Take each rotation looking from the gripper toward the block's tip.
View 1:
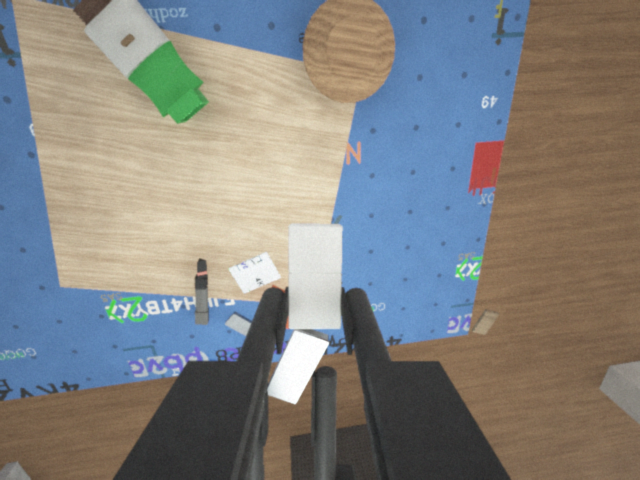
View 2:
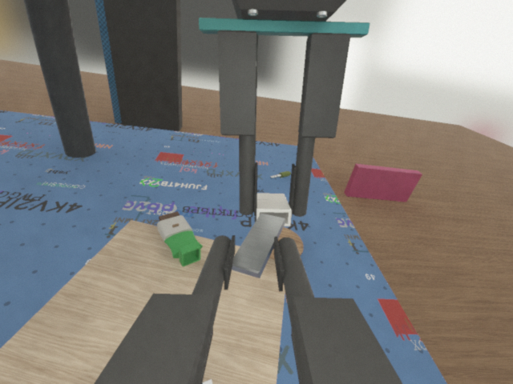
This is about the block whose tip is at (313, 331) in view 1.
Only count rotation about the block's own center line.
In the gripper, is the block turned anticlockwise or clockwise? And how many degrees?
4° anticlockwise
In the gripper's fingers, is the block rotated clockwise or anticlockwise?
Anticlockwise
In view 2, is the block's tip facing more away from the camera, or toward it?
Away
